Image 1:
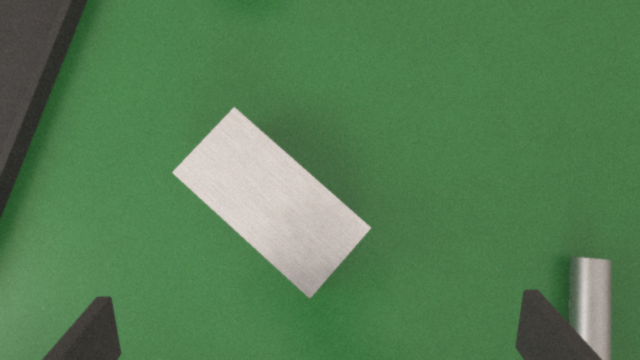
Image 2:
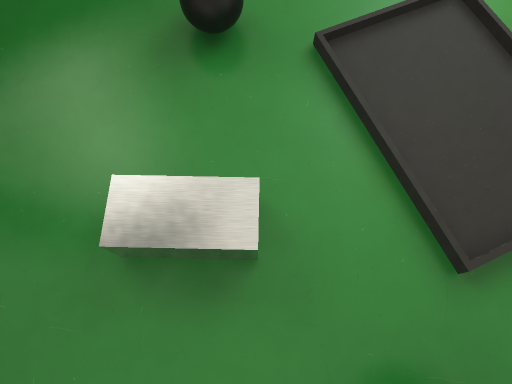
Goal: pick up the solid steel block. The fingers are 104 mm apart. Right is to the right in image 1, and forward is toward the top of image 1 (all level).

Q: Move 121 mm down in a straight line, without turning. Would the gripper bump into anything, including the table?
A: No.
